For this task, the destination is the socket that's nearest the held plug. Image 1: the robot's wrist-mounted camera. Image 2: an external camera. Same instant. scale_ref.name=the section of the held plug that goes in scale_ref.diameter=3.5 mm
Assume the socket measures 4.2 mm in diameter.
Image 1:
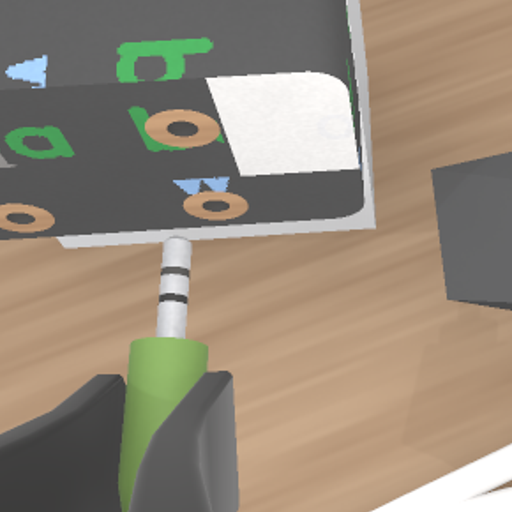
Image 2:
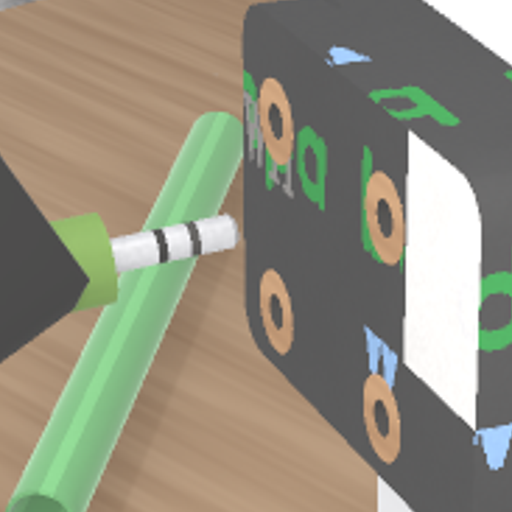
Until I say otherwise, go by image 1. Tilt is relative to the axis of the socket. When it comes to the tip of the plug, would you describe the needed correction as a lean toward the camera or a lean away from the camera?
Away
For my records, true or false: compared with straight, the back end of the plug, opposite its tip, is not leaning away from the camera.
False
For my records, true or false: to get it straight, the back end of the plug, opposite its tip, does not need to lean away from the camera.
True
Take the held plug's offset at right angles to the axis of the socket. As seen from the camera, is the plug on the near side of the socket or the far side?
near
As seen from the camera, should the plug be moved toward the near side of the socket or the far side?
far
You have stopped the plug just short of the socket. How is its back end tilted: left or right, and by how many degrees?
Left, 3°
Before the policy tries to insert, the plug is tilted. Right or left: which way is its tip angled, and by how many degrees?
Right, 3 degrees
